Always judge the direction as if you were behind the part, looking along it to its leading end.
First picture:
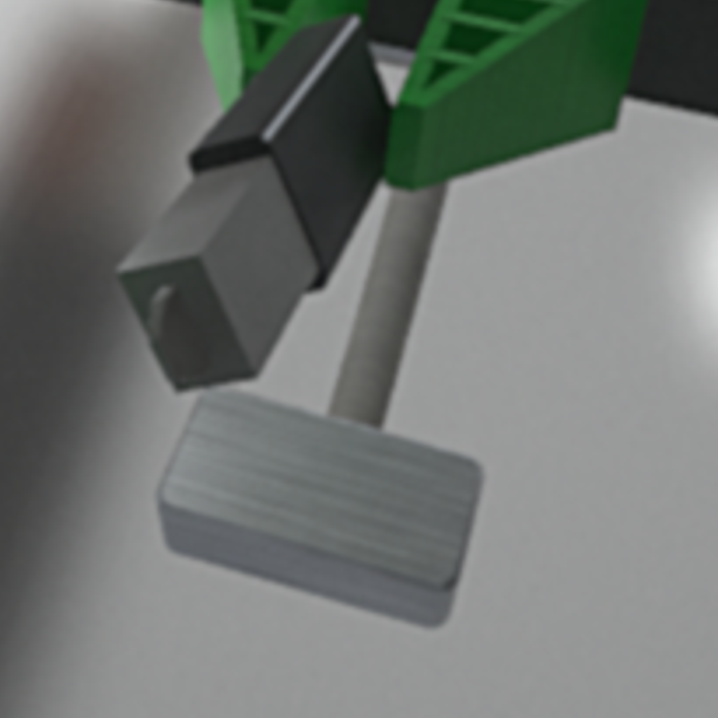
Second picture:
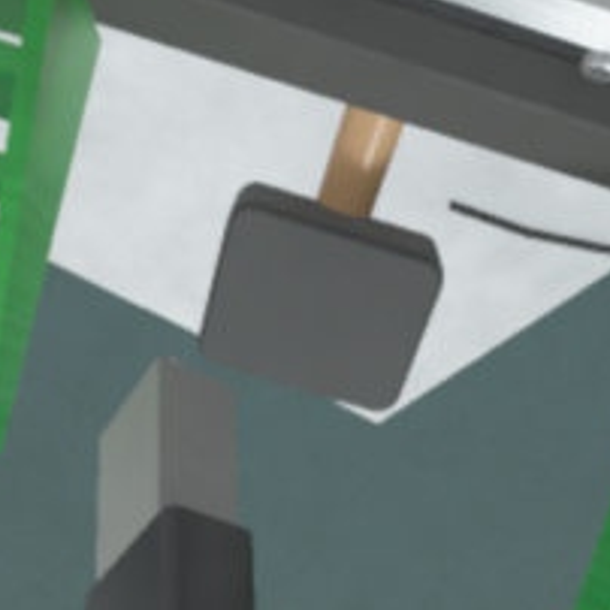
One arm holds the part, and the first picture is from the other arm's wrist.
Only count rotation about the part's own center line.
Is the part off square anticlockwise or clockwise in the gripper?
clockwise

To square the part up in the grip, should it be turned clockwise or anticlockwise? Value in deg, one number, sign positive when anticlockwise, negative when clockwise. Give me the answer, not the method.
28.0
